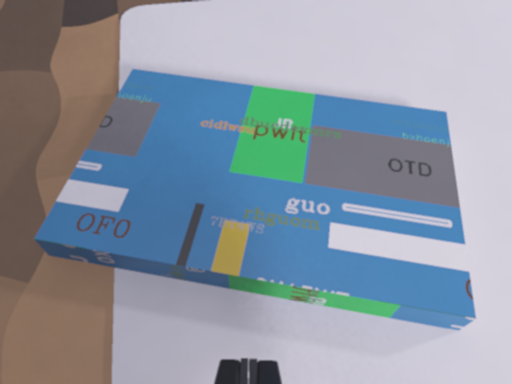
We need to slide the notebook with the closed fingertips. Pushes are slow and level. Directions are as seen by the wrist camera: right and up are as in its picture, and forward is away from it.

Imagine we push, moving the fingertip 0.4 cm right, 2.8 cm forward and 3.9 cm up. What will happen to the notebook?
It slides along with almost no turn.
